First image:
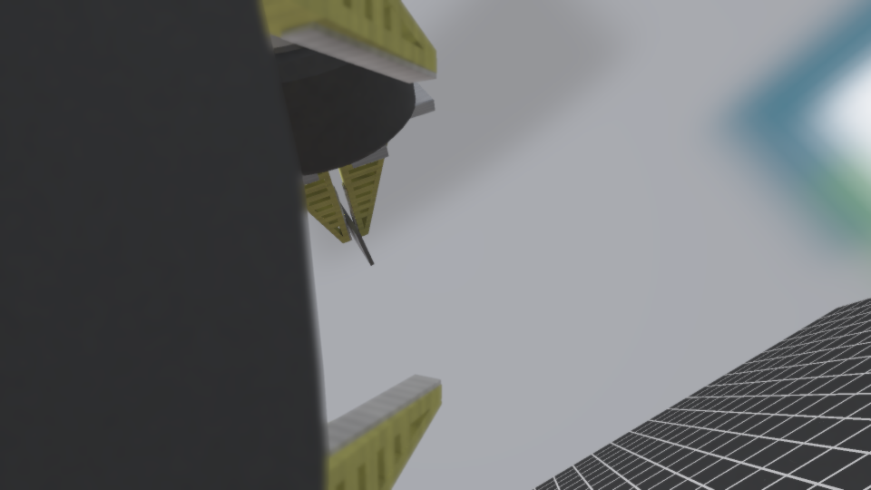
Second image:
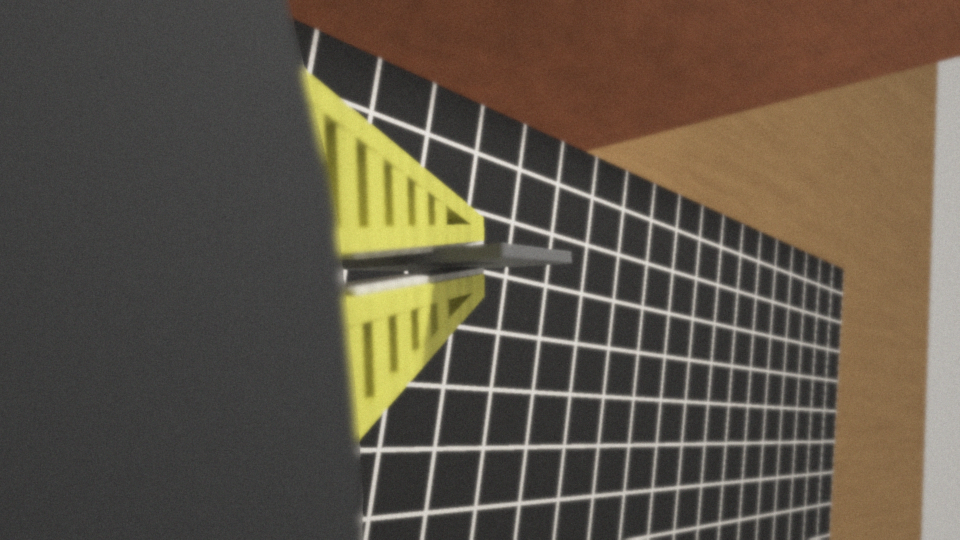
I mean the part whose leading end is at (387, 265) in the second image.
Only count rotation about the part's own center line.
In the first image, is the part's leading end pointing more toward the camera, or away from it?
Toward
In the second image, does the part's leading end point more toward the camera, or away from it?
Away
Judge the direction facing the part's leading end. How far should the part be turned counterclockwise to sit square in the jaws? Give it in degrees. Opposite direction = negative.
-6
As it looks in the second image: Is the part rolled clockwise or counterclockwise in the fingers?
Clockwise
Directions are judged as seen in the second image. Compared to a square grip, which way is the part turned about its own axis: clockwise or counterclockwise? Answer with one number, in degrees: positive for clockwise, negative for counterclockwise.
+6
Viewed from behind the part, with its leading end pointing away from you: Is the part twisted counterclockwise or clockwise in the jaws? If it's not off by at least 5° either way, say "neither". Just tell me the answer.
Clockwise
